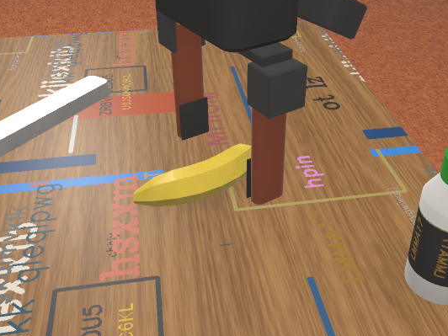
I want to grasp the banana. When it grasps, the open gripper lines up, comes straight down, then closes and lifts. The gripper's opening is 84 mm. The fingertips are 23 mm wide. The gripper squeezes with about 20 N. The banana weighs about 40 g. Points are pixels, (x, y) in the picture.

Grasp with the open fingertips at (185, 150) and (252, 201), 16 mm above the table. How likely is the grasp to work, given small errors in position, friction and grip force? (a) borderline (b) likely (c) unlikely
a
